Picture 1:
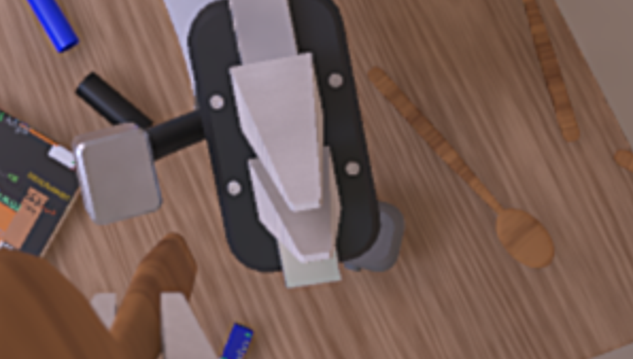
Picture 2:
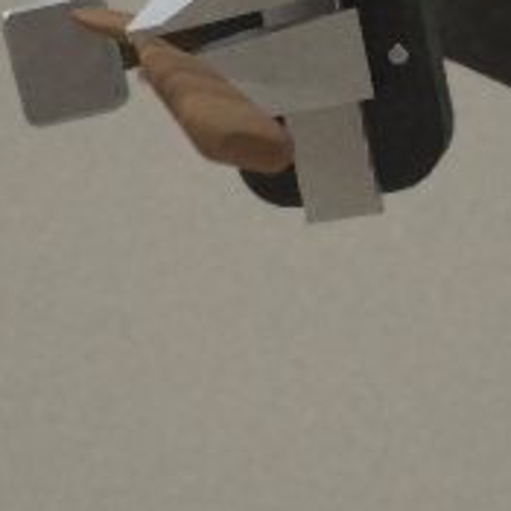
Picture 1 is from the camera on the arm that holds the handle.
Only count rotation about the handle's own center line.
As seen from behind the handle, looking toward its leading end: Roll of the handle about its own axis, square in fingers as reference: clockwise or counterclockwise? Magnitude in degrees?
Counterclockwise, 26°
